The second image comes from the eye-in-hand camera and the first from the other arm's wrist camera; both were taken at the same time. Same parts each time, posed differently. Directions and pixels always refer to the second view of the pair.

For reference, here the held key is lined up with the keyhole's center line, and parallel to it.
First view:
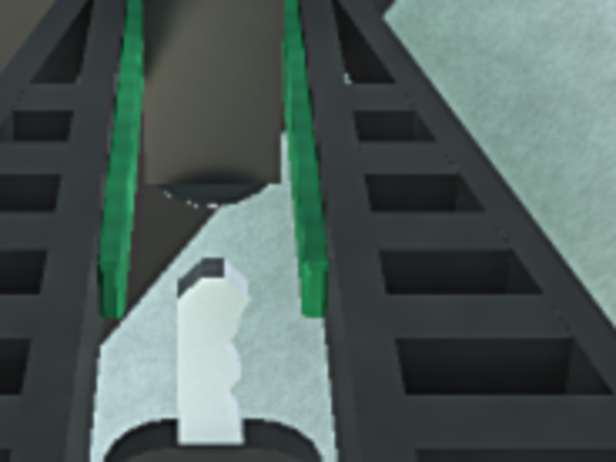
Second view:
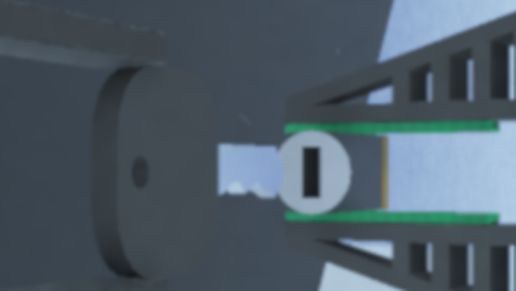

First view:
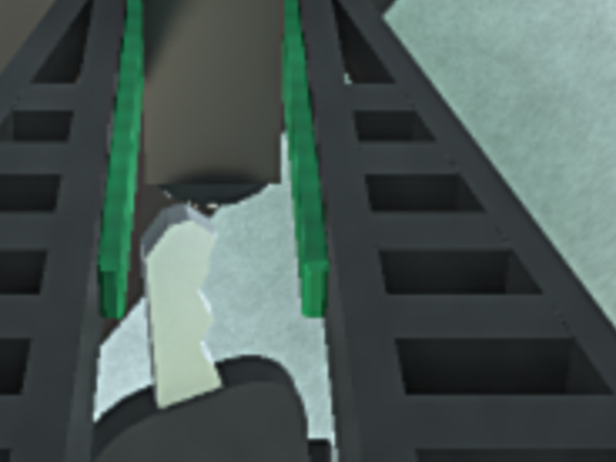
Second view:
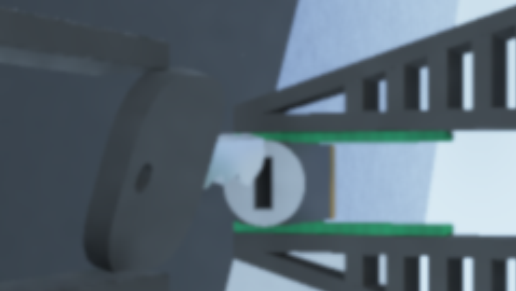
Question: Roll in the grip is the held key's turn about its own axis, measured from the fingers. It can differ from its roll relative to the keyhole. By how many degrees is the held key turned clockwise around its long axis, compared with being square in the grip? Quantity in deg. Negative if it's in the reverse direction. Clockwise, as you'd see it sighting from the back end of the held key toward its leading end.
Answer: 19
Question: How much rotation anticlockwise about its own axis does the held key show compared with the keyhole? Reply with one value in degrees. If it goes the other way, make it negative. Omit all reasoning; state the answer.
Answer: -19
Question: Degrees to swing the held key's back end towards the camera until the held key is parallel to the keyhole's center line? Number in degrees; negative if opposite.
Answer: 0
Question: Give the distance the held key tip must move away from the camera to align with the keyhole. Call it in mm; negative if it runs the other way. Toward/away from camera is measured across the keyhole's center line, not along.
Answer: 1
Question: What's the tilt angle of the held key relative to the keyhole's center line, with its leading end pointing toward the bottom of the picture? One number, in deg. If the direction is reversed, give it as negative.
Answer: -3
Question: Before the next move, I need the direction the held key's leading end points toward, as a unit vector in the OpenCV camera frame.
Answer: [0.31, -0.05, 0.95]

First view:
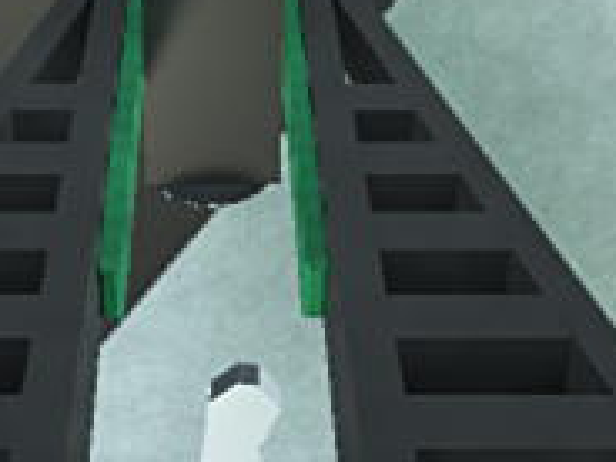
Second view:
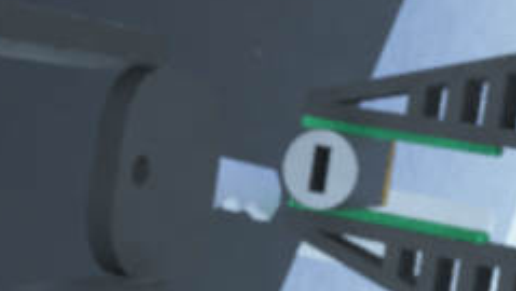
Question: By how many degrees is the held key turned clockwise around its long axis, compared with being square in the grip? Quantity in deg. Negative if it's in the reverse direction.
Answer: 6
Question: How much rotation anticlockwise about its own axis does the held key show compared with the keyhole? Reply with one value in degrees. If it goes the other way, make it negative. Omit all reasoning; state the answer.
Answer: 3
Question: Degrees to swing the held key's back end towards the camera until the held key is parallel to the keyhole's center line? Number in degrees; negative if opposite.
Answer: -1
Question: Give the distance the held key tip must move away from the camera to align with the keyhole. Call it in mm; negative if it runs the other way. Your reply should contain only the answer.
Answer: 2
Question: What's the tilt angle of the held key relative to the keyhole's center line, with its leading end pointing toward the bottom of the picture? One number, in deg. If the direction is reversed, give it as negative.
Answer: 5
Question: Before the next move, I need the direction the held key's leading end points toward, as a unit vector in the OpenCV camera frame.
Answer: [0.38, 0.09, 0.92]

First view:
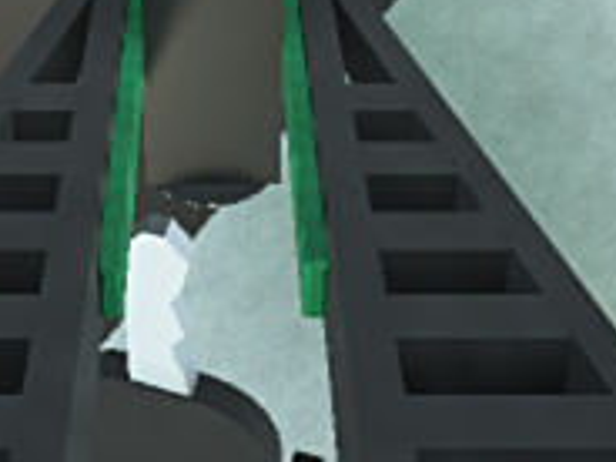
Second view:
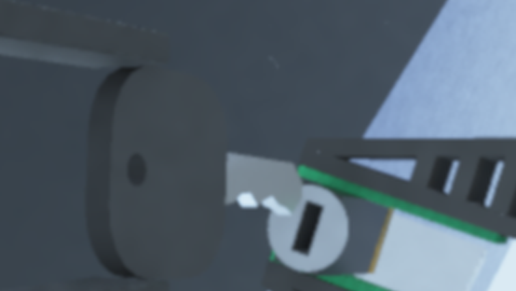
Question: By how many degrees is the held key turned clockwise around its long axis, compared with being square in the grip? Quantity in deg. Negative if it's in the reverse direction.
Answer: 0
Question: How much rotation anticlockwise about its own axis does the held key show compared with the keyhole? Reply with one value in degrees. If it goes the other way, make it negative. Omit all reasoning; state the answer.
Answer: 17
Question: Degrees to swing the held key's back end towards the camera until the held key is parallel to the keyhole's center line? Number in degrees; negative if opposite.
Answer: 5
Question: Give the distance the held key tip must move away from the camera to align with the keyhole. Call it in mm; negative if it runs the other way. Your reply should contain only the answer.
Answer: 1
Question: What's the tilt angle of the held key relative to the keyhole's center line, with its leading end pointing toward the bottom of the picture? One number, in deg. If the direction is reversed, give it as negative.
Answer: 0
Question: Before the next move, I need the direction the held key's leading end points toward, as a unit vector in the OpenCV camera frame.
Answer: [0.46, 0.07, 0.88]

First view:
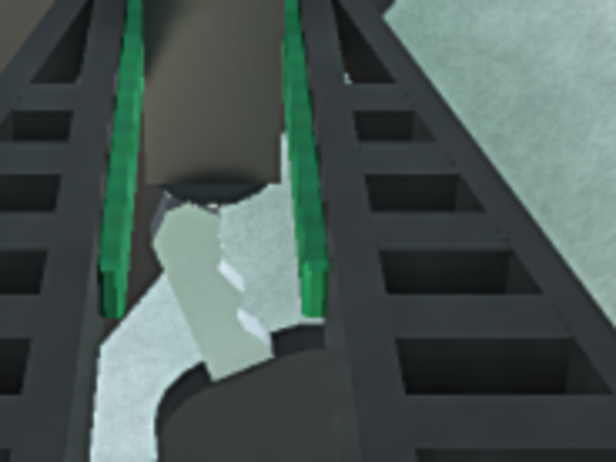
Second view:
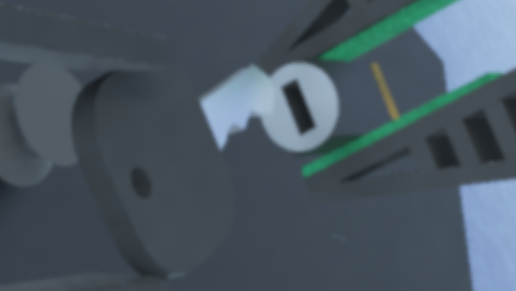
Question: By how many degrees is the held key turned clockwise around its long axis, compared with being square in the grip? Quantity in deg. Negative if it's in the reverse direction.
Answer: -16
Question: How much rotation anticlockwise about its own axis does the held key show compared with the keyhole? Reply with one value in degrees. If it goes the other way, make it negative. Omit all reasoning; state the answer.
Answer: -9
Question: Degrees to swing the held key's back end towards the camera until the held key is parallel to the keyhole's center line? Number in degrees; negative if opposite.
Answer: -8
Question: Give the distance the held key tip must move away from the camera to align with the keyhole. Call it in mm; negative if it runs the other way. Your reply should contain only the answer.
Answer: -3
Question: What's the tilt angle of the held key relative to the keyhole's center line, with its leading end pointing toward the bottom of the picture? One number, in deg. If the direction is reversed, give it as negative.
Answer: -17
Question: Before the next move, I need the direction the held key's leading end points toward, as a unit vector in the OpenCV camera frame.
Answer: [0.35, -0.34, 0.88]
